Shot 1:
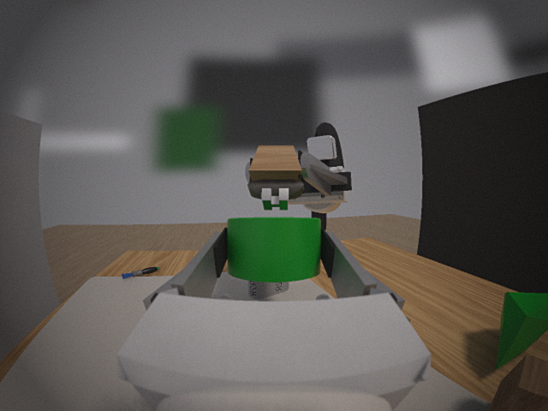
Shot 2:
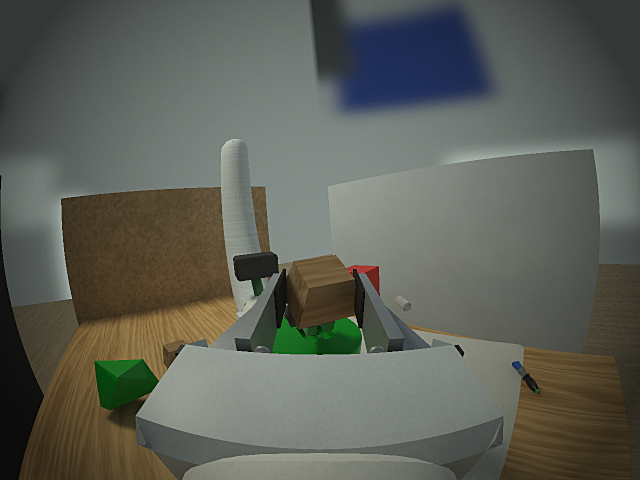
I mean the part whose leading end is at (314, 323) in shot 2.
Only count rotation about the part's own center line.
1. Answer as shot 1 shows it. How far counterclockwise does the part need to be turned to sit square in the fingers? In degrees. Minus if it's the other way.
+23
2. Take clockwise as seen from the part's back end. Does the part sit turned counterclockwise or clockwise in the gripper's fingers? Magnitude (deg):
23° counterclockwise
